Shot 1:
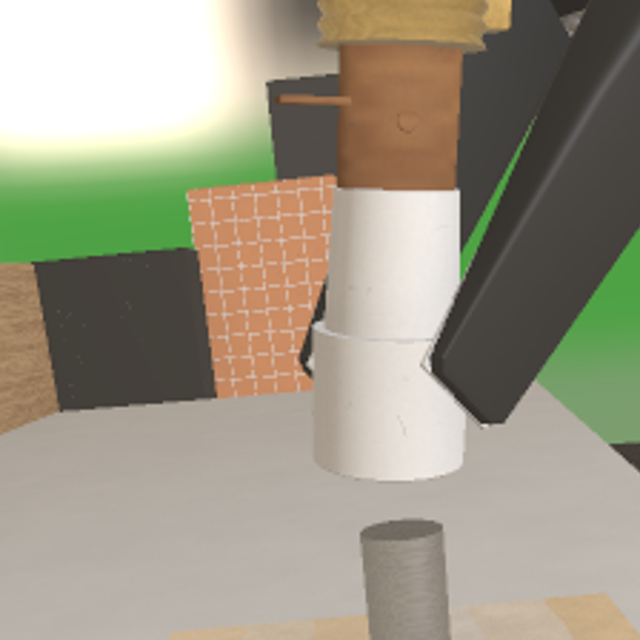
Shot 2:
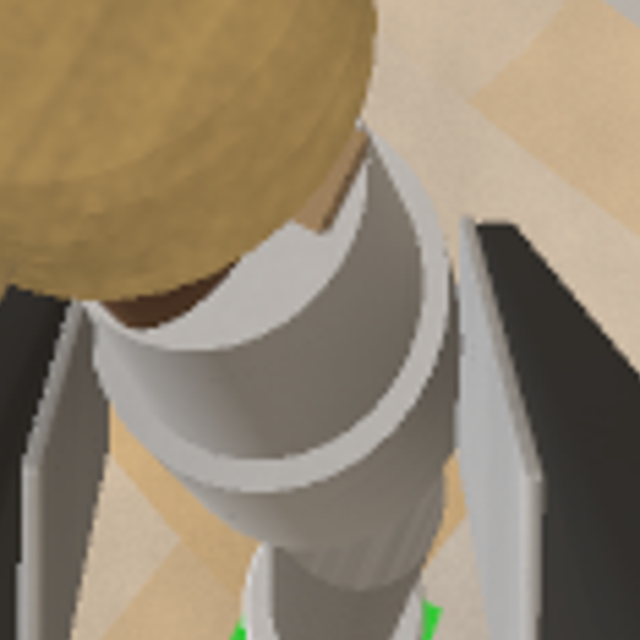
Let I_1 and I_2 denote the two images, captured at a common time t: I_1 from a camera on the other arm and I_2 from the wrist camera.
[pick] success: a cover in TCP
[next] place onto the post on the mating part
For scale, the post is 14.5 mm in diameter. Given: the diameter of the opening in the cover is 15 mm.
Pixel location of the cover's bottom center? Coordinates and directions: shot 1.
[387, 459]
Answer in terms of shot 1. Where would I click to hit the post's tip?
[401, 529]
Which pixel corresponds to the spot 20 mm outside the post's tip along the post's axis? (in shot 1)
[392, 415]
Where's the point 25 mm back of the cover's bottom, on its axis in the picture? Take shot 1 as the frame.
[392, 303]
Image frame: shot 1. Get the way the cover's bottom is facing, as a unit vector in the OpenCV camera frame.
[-0.02, 0.92, 0.39]
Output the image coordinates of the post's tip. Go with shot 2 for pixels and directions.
[356, 484]
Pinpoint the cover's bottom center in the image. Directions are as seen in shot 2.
[312, 365]
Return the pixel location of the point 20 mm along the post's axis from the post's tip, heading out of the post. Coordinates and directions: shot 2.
[367, 426]
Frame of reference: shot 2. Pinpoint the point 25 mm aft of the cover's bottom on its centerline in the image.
[255, 264]
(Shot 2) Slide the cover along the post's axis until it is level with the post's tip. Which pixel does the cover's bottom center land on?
[309, 408]
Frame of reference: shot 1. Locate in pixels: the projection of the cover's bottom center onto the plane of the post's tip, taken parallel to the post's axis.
[394, 540]
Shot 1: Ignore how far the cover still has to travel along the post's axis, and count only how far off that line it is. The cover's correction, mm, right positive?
1.3 mm
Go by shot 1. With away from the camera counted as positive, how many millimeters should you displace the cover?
6.6 mm
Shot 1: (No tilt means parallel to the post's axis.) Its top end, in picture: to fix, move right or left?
left
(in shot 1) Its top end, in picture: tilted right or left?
right
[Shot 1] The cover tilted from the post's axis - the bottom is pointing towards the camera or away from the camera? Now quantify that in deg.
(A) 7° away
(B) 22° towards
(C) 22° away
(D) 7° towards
A
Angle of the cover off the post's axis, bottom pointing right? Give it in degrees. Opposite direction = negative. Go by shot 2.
9
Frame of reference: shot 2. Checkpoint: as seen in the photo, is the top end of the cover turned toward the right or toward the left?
left
